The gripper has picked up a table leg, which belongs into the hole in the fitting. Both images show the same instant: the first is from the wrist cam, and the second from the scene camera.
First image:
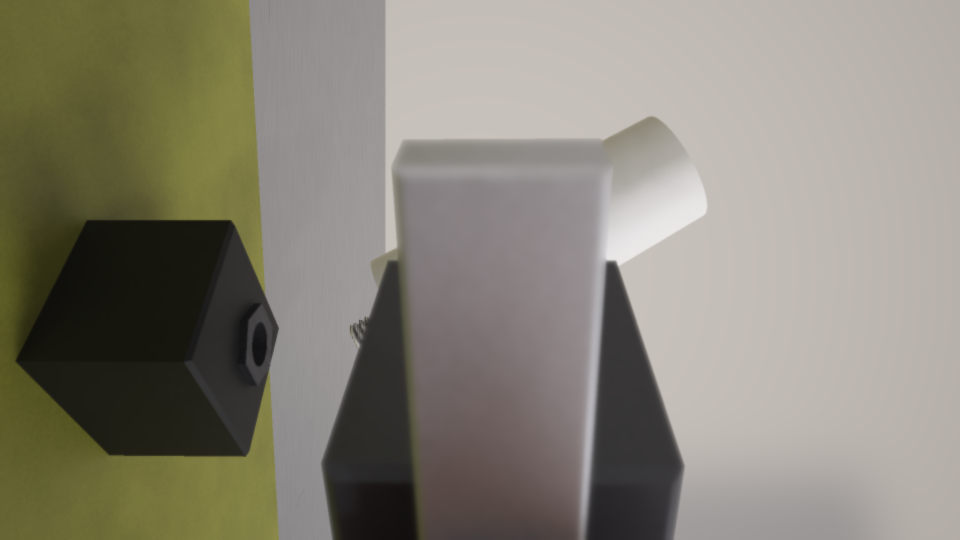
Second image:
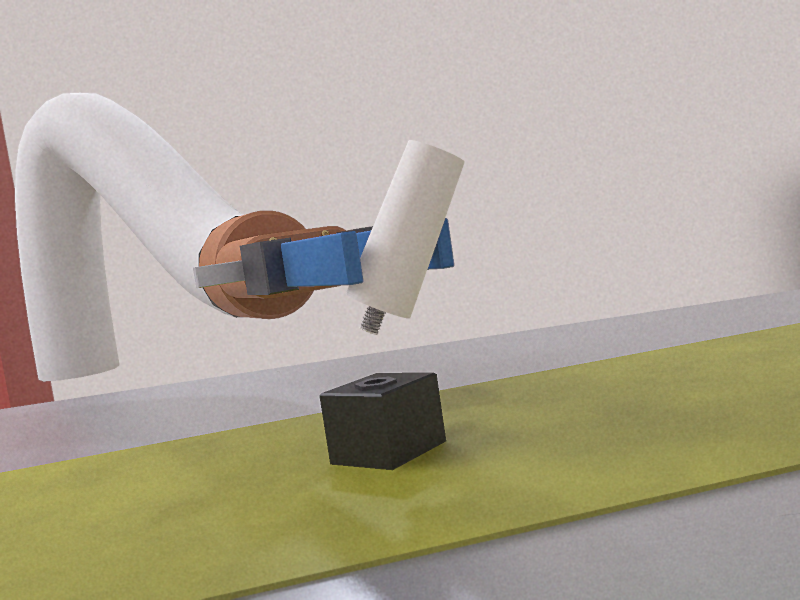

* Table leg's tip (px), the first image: (358, 342)
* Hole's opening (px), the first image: (259, 344)
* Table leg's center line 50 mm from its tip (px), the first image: (533, 245)
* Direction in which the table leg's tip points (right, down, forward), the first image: [-0.87, 0.49, 0.02]
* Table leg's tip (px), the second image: (368, 331)
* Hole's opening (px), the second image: (375, 381)
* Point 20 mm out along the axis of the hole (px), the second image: (369, 340)
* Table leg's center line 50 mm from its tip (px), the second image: (406, 232)
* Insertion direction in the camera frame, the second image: [0.14, 0.99, 0.08]
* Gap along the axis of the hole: 24.5 mm
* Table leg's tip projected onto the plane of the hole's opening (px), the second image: (376, 381)
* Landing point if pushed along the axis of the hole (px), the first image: (261, 342)
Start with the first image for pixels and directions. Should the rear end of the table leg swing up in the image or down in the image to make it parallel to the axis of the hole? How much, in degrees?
Down, 29°
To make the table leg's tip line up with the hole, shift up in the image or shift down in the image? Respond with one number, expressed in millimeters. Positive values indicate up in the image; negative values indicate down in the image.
-0.5
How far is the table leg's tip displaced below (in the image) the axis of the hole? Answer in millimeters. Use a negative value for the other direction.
-0.5
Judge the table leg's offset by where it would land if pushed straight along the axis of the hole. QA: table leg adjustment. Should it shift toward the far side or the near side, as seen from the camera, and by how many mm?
Near side, 1.4 mm
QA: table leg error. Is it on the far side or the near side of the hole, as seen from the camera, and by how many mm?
Far side, 1.4 mm
